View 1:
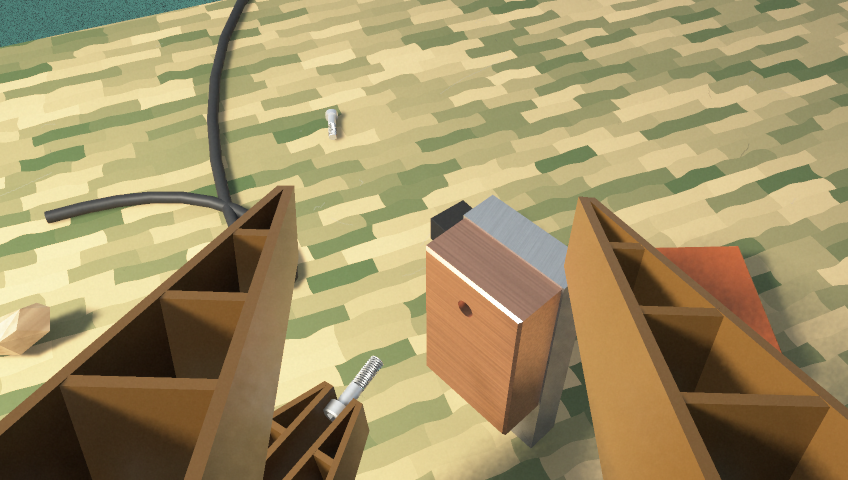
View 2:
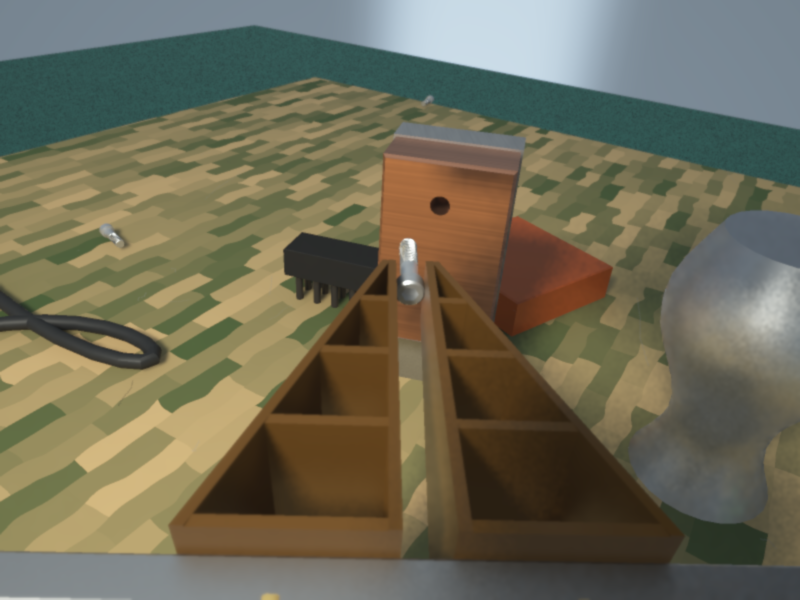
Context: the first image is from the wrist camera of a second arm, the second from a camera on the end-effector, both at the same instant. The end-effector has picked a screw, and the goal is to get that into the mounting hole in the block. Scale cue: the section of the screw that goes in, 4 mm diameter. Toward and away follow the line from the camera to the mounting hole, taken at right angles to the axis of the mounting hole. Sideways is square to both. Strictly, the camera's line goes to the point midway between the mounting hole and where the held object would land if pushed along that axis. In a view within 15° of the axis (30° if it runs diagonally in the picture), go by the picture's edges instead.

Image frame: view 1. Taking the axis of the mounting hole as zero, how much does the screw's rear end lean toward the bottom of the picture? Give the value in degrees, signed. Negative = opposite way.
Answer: 14

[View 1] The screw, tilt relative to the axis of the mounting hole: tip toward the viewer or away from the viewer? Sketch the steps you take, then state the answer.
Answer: If it were straight, the screw would be seen about 71° from end-on
It's seen about 69° from end-on
Its rear end leans 71 - 69 = 2° toward the viewer, so its tip points away from the viewer
Final answer: Away

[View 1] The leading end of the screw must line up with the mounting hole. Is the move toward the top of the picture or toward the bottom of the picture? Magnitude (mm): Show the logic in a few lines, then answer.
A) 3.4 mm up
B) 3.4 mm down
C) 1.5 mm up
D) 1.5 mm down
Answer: Tip at (377, 360), mounting hole at (465, 309)
Gap along the axis ≈ 29.3 mm
Pushed straight in, it lands at (458, 298)
Its miss has a component of 12.4 px toward the top of the picture
Scale that way ≈ 3.65 px/mm
Offset = 12.4 / 3.65 = 3.4 mm
Final answer: B
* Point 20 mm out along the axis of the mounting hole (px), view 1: (411, 350)
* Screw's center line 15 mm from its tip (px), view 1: (342, 405)
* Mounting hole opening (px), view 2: (439, 205)
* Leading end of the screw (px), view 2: (408, 245)
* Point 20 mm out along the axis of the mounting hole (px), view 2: (426, 237)
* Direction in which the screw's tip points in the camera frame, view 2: [-0.01, -0.60, 0.80]
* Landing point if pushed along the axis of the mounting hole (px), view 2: (430, 197)

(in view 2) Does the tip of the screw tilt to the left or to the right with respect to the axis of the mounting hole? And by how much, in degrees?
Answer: Left, 14°

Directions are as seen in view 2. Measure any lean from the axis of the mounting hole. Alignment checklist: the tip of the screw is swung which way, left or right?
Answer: left
